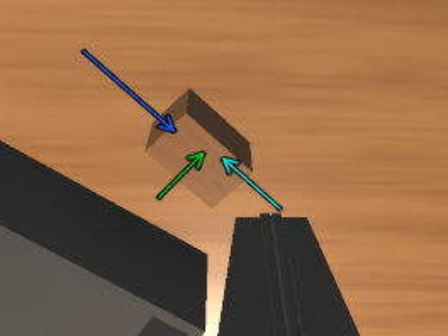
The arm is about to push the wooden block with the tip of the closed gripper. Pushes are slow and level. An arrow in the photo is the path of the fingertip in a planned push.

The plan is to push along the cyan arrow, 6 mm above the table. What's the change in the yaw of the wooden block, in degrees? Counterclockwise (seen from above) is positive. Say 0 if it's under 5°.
0
